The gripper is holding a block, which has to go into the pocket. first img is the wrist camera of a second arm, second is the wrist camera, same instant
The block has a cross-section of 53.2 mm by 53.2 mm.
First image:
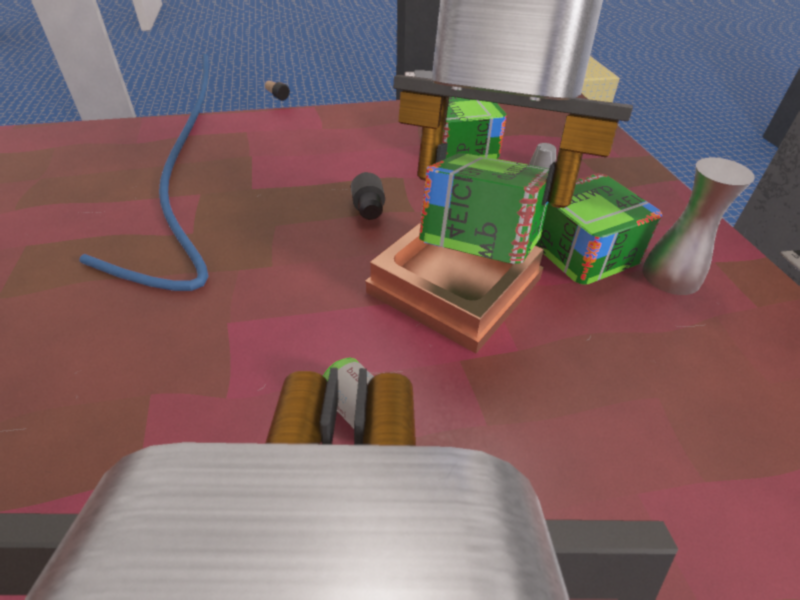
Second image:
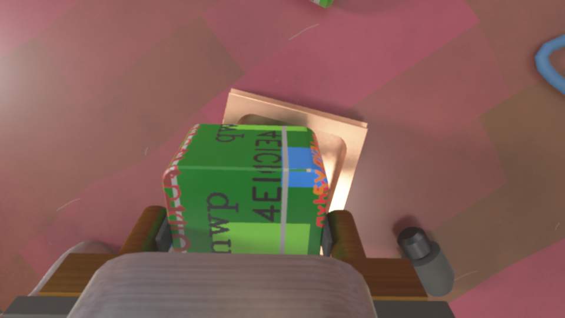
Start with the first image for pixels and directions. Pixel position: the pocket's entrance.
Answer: (458, 255)
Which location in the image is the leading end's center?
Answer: (481, 238)
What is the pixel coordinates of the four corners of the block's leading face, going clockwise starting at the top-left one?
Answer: (416, 240), (451, 215), (540, 235), (519, 266)
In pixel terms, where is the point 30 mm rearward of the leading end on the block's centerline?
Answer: (491, 180)
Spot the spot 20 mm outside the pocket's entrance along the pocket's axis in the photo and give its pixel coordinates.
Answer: (462, 225)
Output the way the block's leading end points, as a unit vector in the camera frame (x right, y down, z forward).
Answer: [-0.09, 0.89, 0.44]
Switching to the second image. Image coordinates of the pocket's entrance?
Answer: (281, 178)
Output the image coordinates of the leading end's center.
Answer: (253, 180)
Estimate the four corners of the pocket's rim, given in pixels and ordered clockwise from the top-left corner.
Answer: (239, 110), (350, 138), (320, 242), (216, 215)
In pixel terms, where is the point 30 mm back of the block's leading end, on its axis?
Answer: (248, 223)
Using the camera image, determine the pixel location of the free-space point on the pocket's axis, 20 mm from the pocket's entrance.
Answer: (279, 189)
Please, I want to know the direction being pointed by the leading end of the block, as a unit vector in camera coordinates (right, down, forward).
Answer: [-0.02, -0.47, 0.88]
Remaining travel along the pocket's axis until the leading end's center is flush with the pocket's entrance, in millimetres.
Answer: 18.2 mm
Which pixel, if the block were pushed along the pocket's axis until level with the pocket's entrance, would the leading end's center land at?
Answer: (257, 171)
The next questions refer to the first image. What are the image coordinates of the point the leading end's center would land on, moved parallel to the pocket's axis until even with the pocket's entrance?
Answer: (477, 264)
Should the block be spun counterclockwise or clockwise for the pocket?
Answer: Clockwise
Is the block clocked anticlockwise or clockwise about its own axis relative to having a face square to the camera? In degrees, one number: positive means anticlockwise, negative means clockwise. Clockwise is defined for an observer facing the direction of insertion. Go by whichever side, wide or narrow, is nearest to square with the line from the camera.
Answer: -13
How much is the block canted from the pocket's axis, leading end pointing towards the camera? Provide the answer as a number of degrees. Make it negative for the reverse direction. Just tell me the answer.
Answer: 18
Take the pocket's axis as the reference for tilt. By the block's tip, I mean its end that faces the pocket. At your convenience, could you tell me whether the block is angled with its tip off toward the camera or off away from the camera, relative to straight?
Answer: Toward
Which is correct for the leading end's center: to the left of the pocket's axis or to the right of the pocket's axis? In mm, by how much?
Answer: right, 10.7 mm
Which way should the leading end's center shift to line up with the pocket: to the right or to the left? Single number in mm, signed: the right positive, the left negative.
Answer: -10.7
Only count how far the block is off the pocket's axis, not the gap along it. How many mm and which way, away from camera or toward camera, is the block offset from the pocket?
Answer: 6.2 mm toward the camera.
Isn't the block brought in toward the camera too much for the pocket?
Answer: Yes
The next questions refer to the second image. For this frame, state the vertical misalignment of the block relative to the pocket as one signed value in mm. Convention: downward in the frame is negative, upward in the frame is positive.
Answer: +3.7 mm
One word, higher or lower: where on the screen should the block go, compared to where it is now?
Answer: lower
